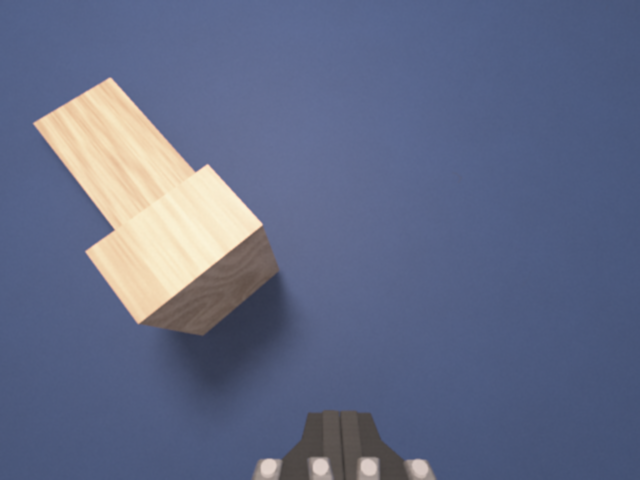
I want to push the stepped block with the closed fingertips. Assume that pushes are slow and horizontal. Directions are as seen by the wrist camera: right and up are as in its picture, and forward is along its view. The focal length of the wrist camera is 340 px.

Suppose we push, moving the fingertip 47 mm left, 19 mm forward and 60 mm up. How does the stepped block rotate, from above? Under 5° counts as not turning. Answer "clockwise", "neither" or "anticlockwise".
neither

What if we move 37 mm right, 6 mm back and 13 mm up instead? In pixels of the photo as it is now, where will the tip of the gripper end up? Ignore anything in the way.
(449, 397)

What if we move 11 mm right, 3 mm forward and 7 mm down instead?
(367, 439)

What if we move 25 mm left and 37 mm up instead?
(267, 321)
